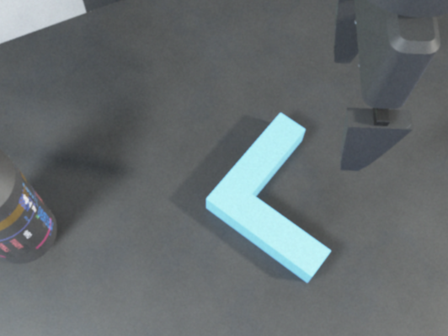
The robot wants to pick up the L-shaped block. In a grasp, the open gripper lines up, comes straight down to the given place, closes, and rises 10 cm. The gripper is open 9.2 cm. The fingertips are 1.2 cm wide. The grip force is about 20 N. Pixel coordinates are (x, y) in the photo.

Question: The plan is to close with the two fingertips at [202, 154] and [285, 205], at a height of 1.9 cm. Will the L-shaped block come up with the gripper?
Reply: Yes.
